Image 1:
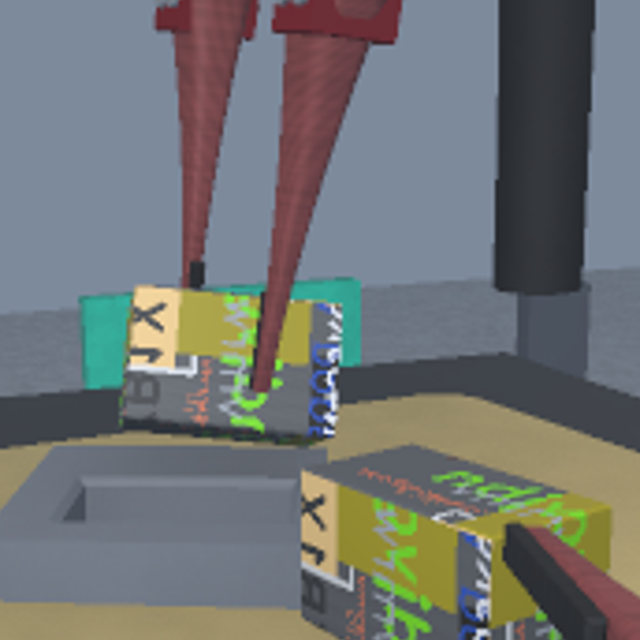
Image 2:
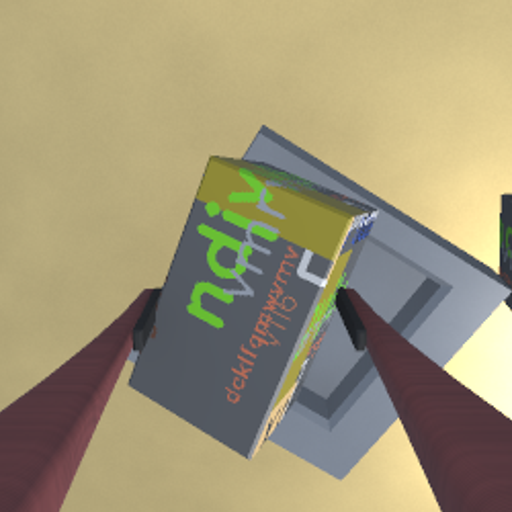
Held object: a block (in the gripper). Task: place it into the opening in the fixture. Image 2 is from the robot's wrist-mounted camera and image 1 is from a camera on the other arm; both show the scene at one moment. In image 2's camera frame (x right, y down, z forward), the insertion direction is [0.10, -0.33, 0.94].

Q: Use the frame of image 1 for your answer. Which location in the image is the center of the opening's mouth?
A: (178, 498)

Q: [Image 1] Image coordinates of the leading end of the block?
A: (221, 434)

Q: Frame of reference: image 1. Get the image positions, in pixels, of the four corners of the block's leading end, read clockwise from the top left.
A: (127, 419), (331, 437), (306, 447), (120, 430)

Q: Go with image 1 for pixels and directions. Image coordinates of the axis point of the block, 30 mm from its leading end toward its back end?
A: (229, 322)

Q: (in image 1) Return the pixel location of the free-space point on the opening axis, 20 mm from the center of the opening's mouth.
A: (176, 420)

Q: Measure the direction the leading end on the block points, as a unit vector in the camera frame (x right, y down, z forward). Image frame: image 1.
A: [-0.08, 0.99, -0.13]

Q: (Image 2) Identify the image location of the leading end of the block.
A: (281, 281)

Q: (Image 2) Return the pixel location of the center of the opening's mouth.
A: (335, 332)

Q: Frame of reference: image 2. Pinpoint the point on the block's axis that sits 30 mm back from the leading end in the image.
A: (238, 304)

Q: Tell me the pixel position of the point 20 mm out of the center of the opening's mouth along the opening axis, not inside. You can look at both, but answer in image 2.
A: (341, 372)

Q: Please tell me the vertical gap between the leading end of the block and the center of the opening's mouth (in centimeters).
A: 1.03 cm

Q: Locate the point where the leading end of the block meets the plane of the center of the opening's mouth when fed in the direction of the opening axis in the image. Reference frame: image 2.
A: (282, 266)

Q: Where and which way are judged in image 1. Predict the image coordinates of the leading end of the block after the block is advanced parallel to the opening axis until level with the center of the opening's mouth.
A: (222, 471)

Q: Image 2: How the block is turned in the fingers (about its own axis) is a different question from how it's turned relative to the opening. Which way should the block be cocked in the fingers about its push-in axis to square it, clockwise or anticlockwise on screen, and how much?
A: anticlockwise, 22°

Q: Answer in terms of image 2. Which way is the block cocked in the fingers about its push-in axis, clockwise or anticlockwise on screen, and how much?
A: clockwise, 22°

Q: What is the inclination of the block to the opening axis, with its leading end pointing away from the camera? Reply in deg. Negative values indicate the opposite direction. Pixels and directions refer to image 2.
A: 16

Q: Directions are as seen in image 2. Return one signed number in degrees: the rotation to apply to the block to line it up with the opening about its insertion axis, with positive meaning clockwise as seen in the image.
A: 13

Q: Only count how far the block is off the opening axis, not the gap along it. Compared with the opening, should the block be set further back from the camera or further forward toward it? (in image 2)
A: Further back

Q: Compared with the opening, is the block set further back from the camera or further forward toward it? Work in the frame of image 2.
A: Further forward
